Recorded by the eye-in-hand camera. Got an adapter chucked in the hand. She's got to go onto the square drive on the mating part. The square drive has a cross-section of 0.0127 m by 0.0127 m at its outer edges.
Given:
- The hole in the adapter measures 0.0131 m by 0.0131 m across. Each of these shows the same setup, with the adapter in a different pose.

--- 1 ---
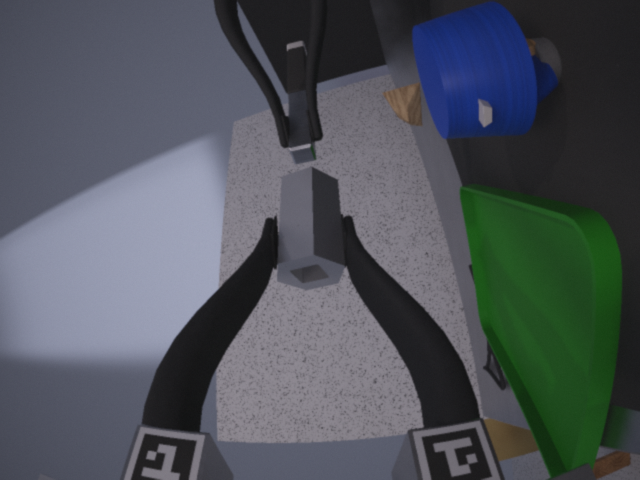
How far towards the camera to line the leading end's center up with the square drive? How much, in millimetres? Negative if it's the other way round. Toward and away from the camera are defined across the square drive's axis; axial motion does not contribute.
+2.5
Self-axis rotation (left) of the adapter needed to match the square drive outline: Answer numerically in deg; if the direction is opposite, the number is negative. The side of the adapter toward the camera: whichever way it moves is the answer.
-11
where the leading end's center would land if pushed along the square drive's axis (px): (306, 159)

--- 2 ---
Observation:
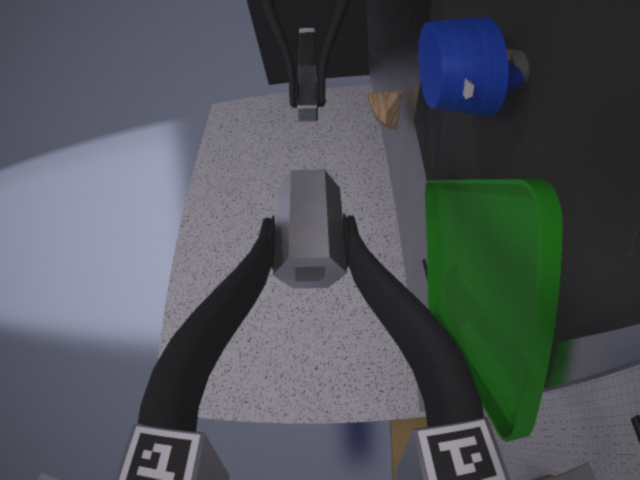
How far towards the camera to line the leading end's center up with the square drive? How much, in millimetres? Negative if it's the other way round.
0.0
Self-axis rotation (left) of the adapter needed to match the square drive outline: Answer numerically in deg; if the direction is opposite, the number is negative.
0
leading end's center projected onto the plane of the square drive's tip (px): (307, 114)

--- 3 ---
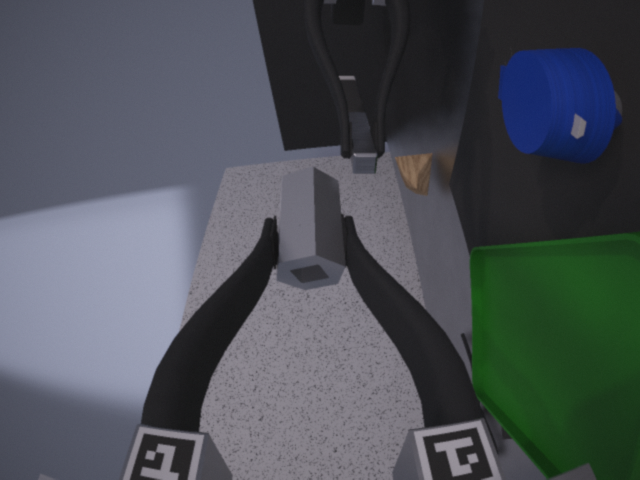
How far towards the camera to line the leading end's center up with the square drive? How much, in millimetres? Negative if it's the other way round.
+3.0
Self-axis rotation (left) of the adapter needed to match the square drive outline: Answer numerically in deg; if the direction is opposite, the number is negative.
-20
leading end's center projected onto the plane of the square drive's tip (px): (308, 174)

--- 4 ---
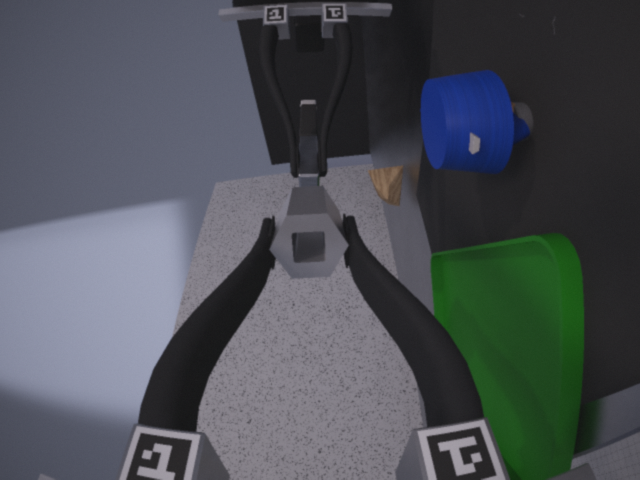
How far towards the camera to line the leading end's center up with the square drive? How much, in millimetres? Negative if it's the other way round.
-4.3
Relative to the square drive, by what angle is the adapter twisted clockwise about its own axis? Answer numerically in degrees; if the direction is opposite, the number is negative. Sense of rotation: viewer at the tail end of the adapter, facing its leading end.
-1
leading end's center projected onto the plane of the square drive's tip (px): (308, 177)

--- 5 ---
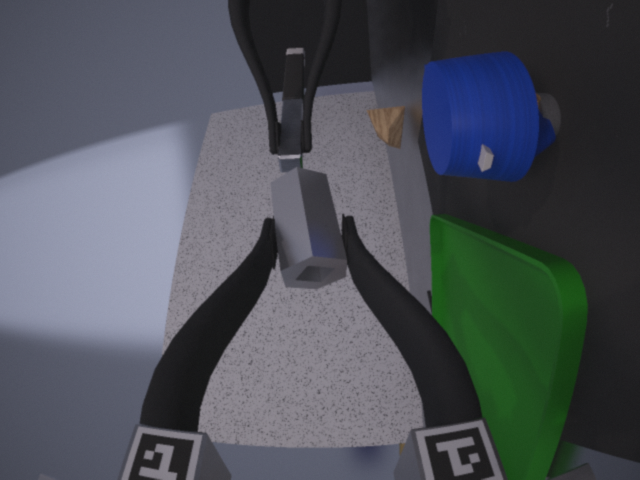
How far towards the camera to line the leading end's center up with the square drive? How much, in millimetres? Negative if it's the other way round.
-1.2
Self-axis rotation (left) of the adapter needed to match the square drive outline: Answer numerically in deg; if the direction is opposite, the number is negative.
+29
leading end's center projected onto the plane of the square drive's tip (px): (299, 164)

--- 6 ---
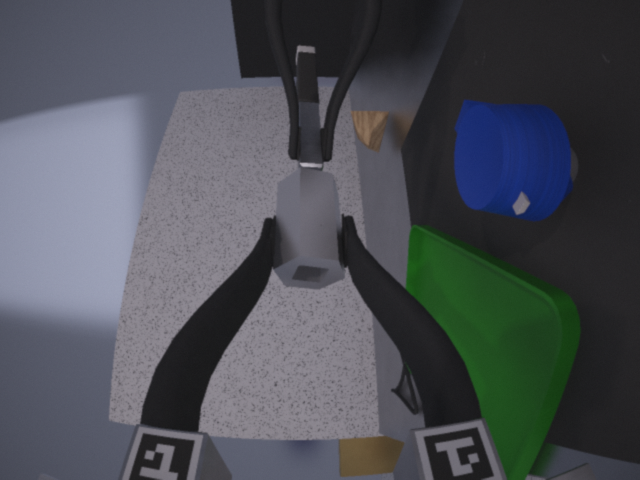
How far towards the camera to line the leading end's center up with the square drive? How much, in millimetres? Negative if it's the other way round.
-2.4
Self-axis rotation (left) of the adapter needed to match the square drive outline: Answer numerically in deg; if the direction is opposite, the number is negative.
+9
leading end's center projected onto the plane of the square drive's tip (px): (308, 170)

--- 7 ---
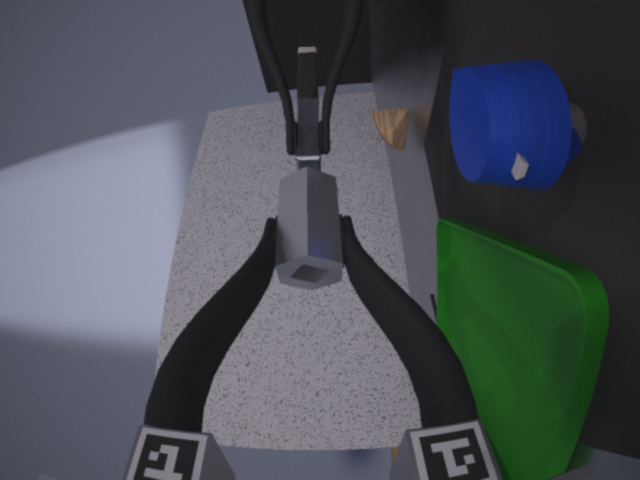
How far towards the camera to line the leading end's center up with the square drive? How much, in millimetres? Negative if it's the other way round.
+2.8
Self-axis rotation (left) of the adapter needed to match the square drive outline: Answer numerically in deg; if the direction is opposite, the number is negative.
+29
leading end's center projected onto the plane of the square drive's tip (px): (308, 170)

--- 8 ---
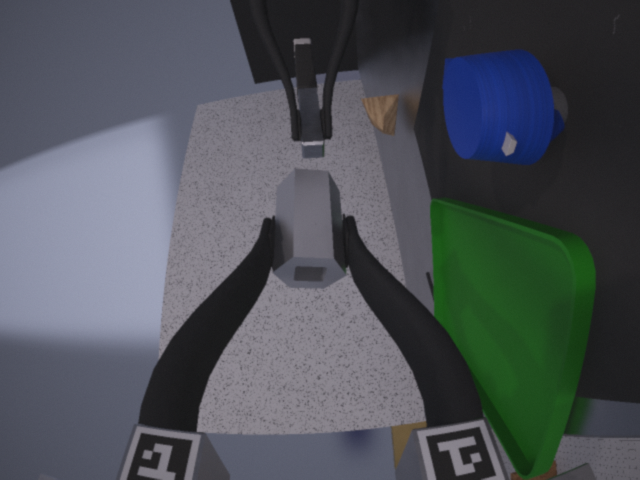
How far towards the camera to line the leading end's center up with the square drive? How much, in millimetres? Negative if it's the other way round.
-1.4
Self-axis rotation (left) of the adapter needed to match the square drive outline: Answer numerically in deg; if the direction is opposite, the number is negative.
+8
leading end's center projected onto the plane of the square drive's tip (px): (305, 150)
